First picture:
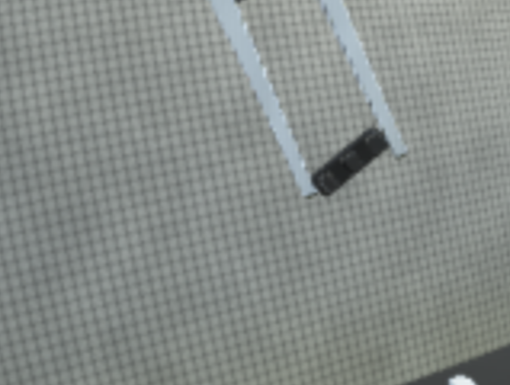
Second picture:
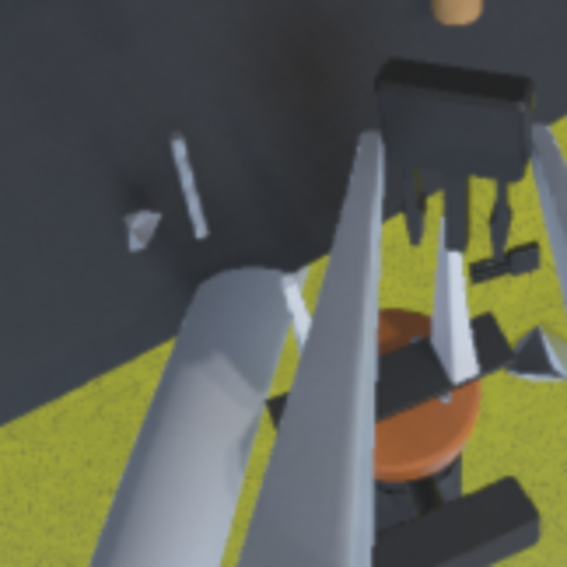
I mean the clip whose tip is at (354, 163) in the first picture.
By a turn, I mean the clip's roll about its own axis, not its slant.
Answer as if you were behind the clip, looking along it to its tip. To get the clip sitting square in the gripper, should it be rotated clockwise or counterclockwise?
counterclockwise
